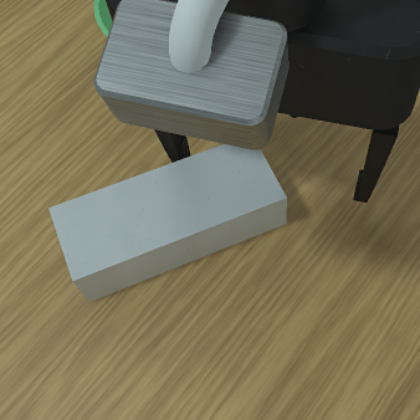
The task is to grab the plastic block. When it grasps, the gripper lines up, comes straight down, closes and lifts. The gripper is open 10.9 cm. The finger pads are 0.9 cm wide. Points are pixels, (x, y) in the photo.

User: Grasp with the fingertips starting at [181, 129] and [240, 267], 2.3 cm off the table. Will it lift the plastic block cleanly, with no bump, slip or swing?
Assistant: Yes
